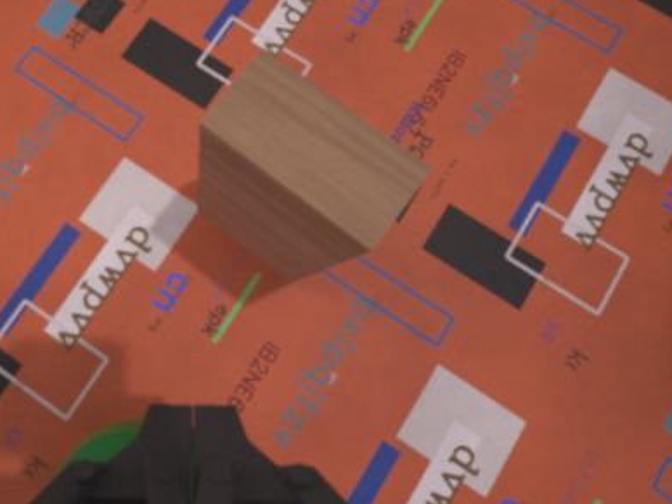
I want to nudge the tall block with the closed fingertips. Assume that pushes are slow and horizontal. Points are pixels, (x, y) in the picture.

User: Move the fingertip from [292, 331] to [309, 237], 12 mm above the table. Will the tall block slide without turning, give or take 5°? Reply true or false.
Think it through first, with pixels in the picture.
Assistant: In the picture, it goes mostly up.
The center of mass is at [280, 195]. Projected to the push's height, it's at [264, 218].
The push's line passes right of the center of mass.
Pushing up, right of the center of mass, turns it counterclockwise.
Answer: false
